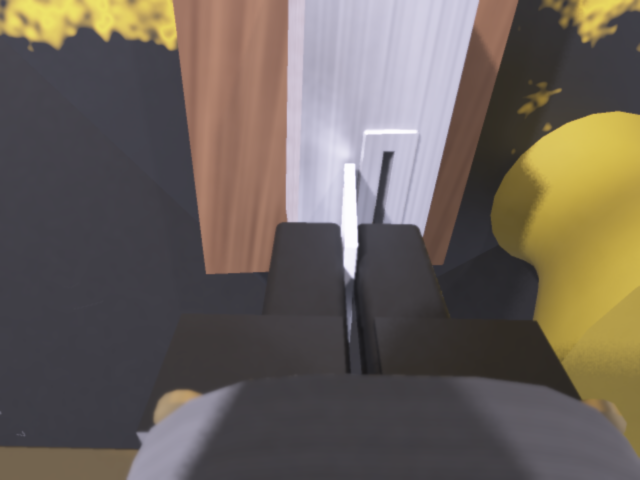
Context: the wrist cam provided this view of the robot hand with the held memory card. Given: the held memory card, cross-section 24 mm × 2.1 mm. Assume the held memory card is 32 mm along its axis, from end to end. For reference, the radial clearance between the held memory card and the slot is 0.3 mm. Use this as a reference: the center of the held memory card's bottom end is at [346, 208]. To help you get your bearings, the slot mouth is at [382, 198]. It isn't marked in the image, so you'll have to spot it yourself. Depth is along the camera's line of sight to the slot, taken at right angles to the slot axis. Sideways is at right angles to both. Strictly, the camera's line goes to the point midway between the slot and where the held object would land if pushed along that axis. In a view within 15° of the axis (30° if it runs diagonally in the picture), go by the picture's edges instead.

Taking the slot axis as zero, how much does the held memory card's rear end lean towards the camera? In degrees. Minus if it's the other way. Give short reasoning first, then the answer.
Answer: Leading end at [346, 208]
30 mm back along its center line: [347, 291]
If it were straight, that would be at [373, 296]
The difference has a component of 11.3 px towards the camera
At about 3.71 px/mm, that's 11.3 / 3.71 = 3.0 mm
Its rear end leans asin(3.0 / 30) = 6° that way, so its leading end points away from the camera
Answer: 6
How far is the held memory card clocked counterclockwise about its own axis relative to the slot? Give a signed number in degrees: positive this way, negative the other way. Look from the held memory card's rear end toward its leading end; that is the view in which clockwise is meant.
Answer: 2
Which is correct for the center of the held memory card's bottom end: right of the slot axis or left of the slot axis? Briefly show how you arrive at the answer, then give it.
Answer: Leading end at [346, 208], slot at [382, 198]
Gap along the axis ≈ 0.8 mm
Pushed straight in, it lands at [346, 206]
Its miss has a component of 36.6 px left
Scale that way ≈ 4.16 px/mm
Offset = 36.6 / 4.16 = 8.8 mm
Answer: left
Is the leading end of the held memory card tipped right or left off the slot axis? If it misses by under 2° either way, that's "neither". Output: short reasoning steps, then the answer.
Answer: Leading end at [346, 208]
30 mm back along its center line: [347, 291]
If it were straight, that would be at [373, 296]
The difference has a component of 22.2 px left
At about 5.25 px/mm, that's 22.2 / 5.25 = 4.2 mm
Its rear end leans asin(4.2 / 30) = 8° that way, so its leading end points right
Answer: right
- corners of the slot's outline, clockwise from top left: [383, 152], [395, 152], [380, 238], [370, 238]
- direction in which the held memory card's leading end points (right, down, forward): [0.06, -0.58, 0.81]
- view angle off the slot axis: 36°
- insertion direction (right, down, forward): [-0.11, -0.61, 0.78]
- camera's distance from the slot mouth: 11.5 cm
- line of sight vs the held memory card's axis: 31°
